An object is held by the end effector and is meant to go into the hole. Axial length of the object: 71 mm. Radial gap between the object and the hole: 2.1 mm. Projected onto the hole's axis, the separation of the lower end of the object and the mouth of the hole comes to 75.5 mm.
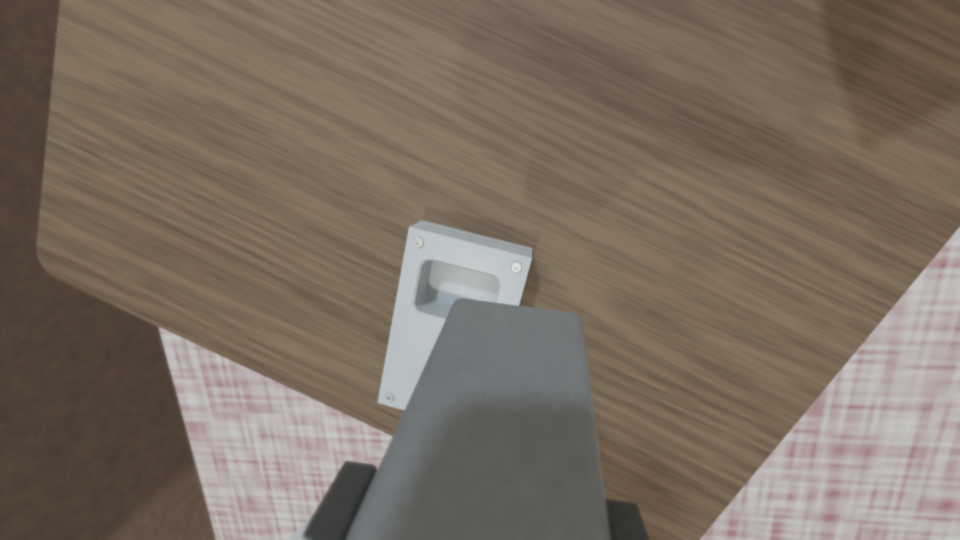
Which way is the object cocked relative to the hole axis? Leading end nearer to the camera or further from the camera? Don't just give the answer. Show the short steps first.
Leading end at [513, 339]
50 mm back along its center line: [483, 532]
If it were straight, that would be at [497, 491]
The difference has a component of 47.5 px further from the camera
At about 5.57 px/mm, that's 47.5 / 5.57 = 8.5 mm
Its tail end leans asin(8.5 / 50) = 10° that way, so its leading end points nearer to the camera
So: nearer
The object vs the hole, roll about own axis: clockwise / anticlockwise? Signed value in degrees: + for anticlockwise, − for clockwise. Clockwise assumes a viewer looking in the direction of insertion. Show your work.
Across its leading end, its midline runs from [456, 331] to [571, 348]
Matched to the hole, that would run from [457, 324] to [569, 354]
So it's rolled about 8° anticlockwise
So: +8
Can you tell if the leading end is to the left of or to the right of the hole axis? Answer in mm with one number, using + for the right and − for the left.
+23.1
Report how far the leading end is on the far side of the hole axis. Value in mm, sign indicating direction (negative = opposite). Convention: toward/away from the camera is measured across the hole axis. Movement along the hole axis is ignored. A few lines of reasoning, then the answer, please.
Leading end at [513, 339], hole at [455, 295]
Gap along the axis ≈ 75.5 mm
Pushed straight in, it lands at [520, 266]
Its miss has a component of 49.3 px nearer to the camera
Scale that way ≈ 2.11 px/mm
Offset = 49.3 / 2.11 = 23.4 mm
So: -23.4
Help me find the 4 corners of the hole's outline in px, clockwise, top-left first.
[422, 258], [500, 278], [487, 330], [412, 310]
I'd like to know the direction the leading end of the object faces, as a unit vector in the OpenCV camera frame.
[0.16, -0.41, 0.90]
